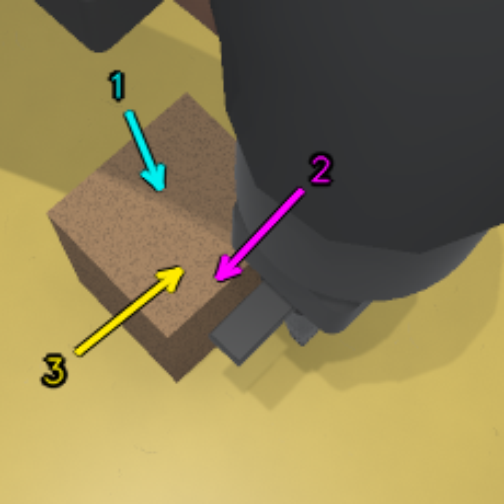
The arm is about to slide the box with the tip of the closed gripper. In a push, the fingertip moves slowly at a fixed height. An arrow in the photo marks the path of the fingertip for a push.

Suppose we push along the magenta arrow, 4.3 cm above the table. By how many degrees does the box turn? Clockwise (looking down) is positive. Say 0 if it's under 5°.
33
